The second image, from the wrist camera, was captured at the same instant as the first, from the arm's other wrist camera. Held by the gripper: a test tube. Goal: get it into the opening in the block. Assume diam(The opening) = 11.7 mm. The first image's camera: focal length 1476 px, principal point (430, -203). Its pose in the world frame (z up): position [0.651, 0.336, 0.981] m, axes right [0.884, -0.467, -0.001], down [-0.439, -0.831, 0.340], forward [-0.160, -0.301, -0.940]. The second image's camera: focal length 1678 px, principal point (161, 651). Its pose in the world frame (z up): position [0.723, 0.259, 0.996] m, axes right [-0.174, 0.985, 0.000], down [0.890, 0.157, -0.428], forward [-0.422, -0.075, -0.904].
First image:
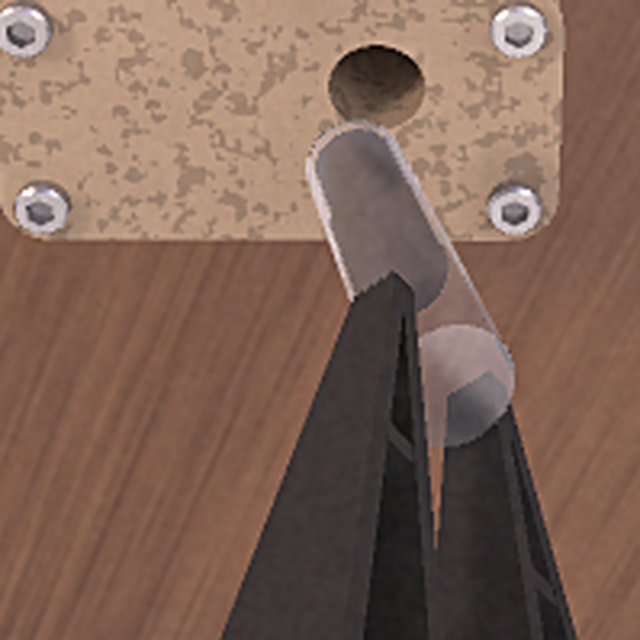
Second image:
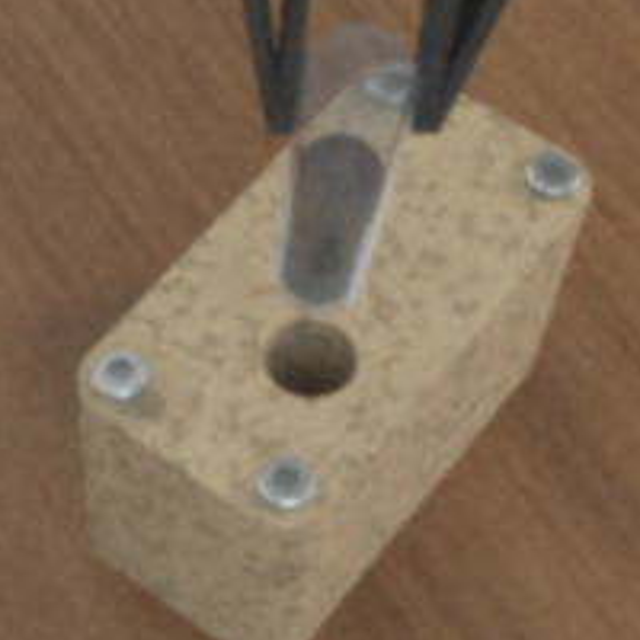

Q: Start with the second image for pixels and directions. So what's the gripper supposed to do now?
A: Tilt the test tube's tail end 16° away from the camera, pivoting on its tip. Shift the test tube 0.05 cm right and 0.29 cm toward the camera. Then push it straight in.
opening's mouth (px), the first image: (376, 88)
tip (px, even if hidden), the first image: (352, 162)
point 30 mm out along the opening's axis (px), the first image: (366, 243)
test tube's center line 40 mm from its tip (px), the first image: (435, 349)
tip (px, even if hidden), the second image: (317, 273)
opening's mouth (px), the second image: (310, 358)
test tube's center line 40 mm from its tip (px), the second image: (353, 110)
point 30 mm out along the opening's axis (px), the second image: (333, 192)
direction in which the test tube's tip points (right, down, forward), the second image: [0.01, 0.15, 0.99]
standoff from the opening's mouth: 1.28 cm
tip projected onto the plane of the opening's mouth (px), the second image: (309, 338)
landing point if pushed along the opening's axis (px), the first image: (358, 101)

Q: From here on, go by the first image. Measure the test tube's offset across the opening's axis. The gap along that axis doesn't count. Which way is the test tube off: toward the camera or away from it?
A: Away from the camera, 2.0 mm.

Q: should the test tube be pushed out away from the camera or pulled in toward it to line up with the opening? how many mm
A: pulled in toward the camera, 2.0 mm
